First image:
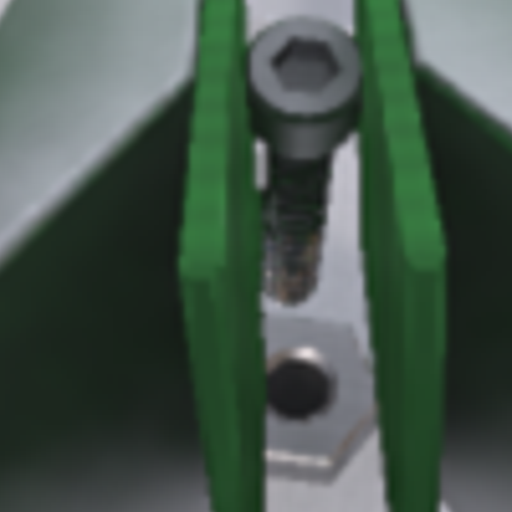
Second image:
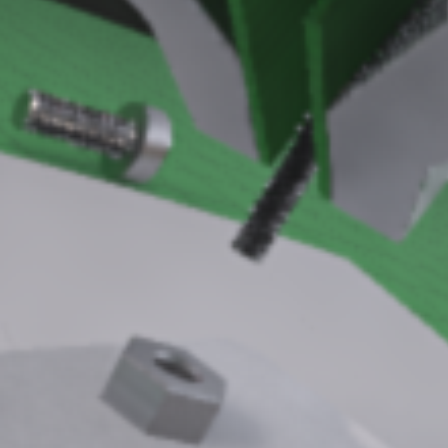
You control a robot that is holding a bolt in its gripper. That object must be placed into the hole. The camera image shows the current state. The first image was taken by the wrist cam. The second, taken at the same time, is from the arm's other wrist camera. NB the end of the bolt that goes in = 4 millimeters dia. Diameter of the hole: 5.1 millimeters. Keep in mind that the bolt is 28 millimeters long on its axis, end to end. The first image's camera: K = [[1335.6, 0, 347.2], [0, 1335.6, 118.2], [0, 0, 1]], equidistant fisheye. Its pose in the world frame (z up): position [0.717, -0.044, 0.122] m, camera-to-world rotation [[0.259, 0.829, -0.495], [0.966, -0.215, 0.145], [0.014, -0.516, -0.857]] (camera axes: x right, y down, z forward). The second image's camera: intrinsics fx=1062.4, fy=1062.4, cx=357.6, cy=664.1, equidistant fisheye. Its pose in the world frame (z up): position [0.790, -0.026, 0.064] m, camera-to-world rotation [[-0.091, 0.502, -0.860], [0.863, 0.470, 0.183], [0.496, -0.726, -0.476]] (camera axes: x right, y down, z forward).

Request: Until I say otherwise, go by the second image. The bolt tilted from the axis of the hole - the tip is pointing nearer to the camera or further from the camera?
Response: Further

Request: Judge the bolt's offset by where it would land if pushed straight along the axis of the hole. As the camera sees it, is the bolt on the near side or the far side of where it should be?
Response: the far side

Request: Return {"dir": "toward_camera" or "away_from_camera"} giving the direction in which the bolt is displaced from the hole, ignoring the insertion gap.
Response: {"dir": "away_from_camera"}

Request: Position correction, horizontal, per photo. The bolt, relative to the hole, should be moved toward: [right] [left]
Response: Left
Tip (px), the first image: [289, 280]
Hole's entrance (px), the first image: [296, 385]
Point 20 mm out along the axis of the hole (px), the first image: [290, 278]
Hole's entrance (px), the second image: [177, 366]
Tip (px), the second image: [245, 253]
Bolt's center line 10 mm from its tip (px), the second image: [294, 172]
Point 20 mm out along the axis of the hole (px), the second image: [266, 201]
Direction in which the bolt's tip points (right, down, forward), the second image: [-0.52, 0.68, 0.52]
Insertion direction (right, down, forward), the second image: [-0.50, 0.73, 0.48]
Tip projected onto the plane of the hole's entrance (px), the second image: [187, 362]
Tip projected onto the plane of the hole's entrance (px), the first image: [294, 353]
